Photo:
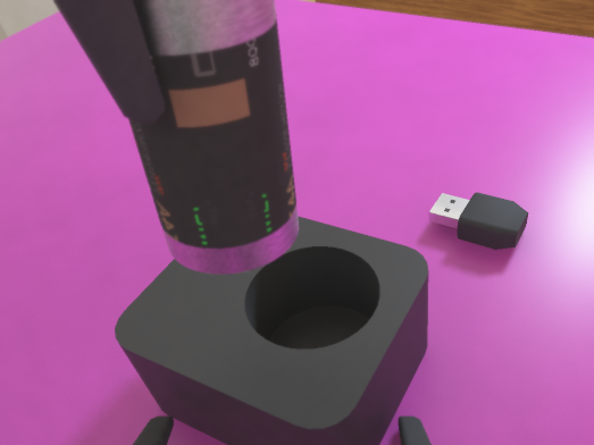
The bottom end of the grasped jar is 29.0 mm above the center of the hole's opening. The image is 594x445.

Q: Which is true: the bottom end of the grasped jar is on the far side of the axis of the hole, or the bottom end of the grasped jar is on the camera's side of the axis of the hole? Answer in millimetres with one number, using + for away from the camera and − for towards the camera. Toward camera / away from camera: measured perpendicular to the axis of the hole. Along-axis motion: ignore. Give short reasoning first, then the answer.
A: Lower end at (235, 238), hole at (311, 293)
Gap along the axis ≈ 29.0 mm
Pushed straight in, it lands at (262, 321)
Its miss has a component of 14.3 px towards the camera
Scale that way ≈ 2.89 px/mm
Offset = 14.3 / 2.89 = 4.9 mm
Answer: -4.9
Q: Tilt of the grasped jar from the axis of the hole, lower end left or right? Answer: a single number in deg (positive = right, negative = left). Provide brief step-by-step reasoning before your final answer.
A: Lower end at (235, 238)
30 mm back along its center line: (208, 108)
If it were straight, that would be at (195, 116)
The difference has a component of 14.2 px right
At about 5.59 px/mm, that's 14.2 / 5.59 = 2.5 mm
Its tail end leans asin(2.5 / 30) = 5° that way, so its lower end points left
Answer: -5
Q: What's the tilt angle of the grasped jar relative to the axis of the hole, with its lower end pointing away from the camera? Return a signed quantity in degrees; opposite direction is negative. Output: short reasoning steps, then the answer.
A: Lower end at (235, 238)
30 mm back along its center line: (208, 108)
If it were straight, that would be at (195, 116)
The difference has a component of 5.5 px away from the camera
At about 2.72 px/mm, that's 5.5 / 2.72 = 2.0 mm
Its tail end leans asin(2.0 / 30) = 4° that way, so its lower end points towards the camera
Answer: -4
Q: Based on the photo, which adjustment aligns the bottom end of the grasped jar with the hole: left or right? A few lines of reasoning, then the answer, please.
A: Lower end at (235, 238), hole at (311, 293)
Gap along the axis ≈ 29.0 mm
Pushed straight in, it lands at (262, 321)
Its miss has a component of 55.2 px left
Scale that way ≈ 3.89 px/mm
Offset = 55.2 / 3.89 = 14.2 mm
Answer: right
